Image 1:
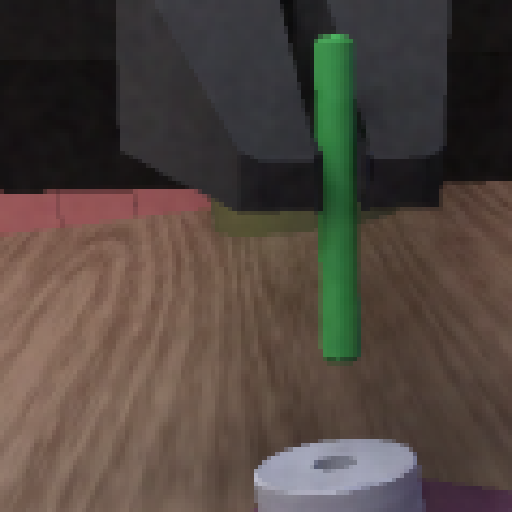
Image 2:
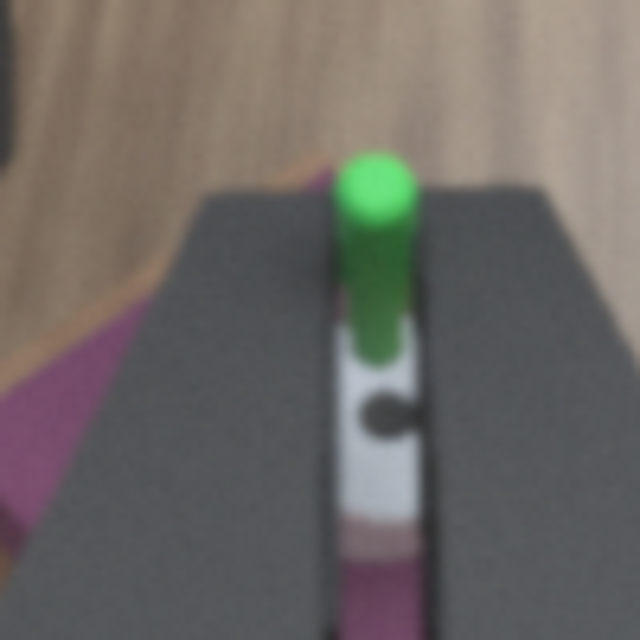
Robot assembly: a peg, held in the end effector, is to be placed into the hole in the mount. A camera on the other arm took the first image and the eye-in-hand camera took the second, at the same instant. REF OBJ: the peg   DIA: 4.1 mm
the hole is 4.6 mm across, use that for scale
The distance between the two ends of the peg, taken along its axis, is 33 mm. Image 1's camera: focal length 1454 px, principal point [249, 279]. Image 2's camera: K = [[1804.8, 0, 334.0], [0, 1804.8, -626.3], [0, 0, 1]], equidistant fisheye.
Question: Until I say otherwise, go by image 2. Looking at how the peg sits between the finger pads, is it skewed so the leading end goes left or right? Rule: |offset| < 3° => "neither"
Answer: neither
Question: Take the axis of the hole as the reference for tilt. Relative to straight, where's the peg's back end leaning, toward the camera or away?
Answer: It's leaning toward the camera.
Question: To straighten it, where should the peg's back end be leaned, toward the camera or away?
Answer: It should be leaned away from the camera.
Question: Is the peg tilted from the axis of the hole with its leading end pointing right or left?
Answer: right
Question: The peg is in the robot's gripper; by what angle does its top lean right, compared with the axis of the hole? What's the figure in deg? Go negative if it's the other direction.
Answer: -4.1
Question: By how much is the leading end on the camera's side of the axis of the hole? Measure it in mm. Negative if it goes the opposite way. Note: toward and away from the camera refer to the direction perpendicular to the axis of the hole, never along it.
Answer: -0.7
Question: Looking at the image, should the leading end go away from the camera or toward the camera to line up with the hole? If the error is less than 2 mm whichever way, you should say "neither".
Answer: neither
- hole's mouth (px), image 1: [334, 463]
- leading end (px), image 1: [341, 361]
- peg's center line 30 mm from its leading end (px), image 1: [334, 68]
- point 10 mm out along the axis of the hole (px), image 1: [323, 370]
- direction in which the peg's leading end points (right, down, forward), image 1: [0.03, 1.00, 0.03]
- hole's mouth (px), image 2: [387, 415]
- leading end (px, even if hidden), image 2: [377, 345]
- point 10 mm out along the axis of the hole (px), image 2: [403, 367]
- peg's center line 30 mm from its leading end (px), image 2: [375, 204]
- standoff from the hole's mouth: 11.0 mm
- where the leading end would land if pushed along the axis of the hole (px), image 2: [361, 399]
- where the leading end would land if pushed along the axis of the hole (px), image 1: [354, 463]
